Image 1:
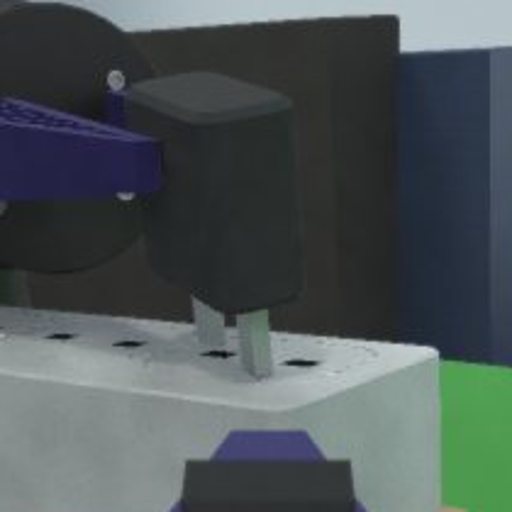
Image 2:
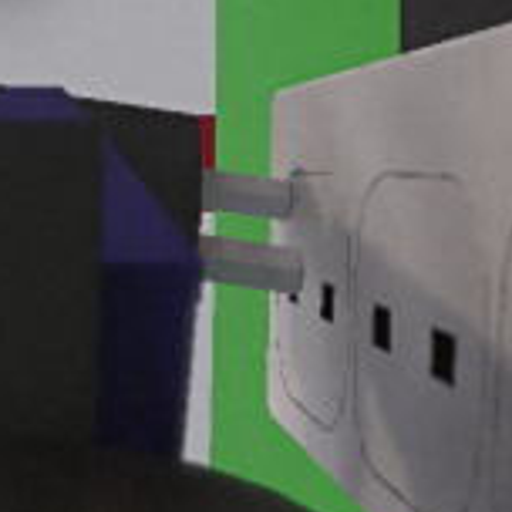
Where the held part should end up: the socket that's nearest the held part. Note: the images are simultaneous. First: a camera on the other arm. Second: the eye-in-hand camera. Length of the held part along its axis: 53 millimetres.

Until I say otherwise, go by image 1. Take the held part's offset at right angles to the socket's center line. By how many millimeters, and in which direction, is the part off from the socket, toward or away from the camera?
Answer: 7 mm toward the camera

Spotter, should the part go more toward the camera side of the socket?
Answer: No

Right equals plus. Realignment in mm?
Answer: 5 mm

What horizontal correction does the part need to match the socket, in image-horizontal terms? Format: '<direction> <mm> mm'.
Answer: right 5 mm

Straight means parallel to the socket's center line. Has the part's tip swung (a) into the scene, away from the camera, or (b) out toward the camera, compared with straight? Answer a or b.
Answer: a

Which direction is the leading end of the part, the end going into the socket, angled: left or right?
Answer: right

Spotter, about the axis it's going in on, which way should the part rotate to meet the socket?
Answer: Counterclockwise

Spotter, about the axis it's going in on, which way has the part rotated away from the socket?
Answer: Clockwise

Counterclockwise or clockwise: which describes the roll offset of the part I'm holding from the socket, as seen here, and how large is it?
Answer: Clockwise, 26°.
